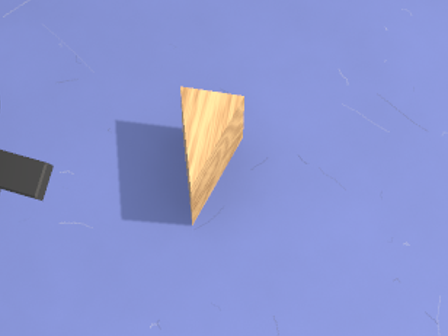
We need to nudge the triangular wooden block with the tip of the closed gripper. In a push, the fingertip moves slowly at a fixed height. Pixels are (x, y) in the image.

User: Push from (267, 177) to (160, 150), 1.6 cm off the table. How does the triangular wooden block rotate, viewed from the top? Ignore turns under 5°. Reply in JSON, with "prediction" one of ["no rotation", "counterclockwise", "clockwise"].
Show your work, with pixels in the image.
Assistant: In the image, it goes mostly left.
The center of mass is at (205, 143).
The push's line passes below the center of mass.
Pushing left, below the center of mass, turns it clockwise.
Answer: {"prediction": "clockwise"}
